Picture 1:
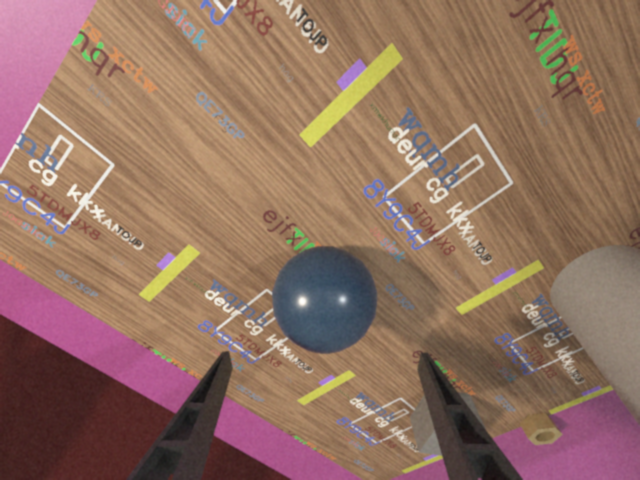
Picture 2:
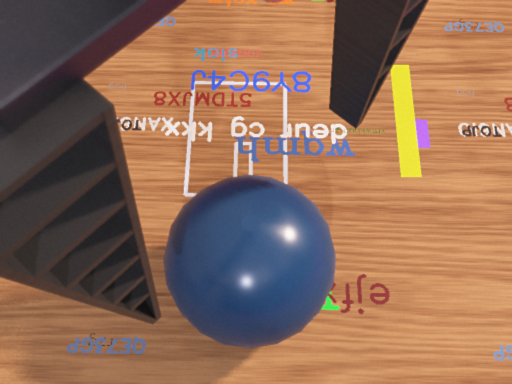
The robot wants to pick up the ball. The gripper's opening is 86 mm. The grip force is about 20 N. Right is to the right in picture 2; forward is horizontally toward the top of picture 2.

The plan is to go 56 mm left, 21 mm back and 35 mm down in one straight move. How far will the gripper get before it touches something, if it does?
About 39 mm
